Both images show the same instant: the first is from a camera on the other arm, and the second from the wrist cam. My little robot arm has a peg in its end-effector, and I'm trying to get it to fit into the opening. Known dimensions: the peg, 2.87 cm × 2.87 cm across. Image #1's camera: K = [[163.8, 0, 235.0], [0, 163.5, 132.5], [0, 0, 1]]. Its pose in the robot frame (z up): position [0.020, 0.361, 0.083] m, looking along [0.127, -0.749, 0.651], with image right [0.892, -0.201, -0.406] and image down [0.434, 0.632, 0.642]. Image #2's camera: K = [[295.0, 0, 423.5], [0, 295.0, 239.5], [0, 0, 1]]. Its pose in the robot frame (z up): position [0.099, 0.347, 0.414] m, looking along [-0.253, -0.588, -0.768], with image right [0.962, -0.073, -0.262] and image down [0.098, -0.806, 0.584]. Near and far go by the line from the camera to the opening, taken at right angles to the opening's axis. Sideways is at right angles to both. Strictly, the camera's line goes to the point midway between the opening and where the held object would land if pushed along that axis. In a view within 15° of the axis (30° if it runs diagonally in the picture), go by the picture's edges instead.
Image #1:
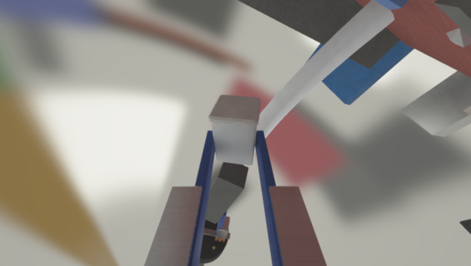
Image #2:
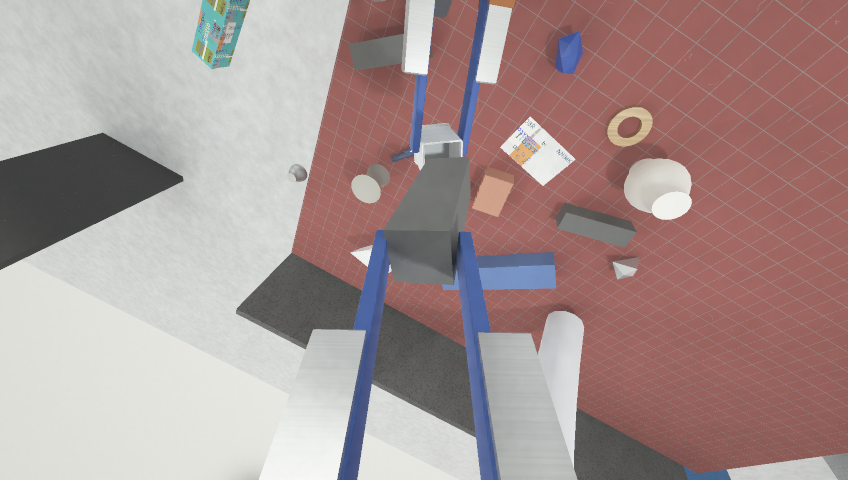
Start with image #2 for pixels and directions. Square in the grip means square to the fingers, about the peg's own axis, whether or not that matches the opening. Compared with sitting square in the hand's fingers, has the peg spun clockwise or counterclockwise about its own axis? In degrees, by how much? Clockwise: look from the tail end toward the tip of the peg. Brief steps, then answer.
Across its tip, its midline runs from [429, 178] to [470, 177]
Square in the fingers, that would run from [429, 175] to [470, 179]
So it's rolled about 7° counterclockwise
Final answer: 7° counterclockwise
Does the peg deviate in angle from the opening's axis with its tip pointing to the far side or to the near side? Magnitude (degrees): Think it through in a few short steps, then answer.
Tip at [449, 177]
50 mm back along its center line: [437, 210]
If it were straight, that would be at [470, 212]
The difference has a component of 16.2 px to the near side
At about 1.46 px/mm, that's 16.2 / 1.46 = 11.1 mm
Its tail end leans asin(11.1 / 50) = 13° that way, so its tip points to the far side
Final answer: 13° to the far side
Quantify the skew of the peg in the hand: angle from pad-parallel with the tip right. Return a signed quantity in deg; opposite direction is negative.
11
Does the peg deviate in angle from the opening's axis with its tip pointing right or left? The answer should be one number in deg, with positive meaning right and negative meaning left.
17
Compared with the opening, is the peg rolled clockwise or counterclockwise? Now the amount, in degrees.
4° counterclockwise
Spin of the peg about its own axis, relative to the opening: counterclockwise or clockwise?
Counterclockwise
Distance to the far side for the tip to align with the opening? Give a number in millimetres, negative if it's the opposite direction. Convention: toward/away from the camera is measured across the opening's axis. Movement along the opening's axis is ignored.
1.8
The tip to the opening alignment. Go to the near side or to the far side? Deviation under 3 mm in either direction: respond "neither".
neither
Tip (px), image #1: [234, 171]
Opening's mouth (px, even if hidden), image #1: [236, 150]
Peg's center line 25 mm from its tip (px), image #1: [226, 184]
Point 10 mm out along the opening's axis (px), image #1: [236, 157]
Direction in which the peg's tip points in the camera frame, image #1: [0.36, -0.70, -0.61]
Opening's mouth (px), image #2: [443, 161]
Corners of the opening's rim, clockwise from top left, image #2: [424, 145], [461, 141], [460, 176], [425, 180]
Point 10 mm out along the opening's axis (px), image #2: [445, 166]
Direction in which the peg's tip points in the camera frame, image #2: [0.21, -0.54, 0.82]
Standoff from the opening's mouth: 32.7 mm
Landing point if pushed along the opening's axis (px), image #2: [439, 161]
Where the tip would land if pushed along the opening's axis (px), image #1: [233, 150]
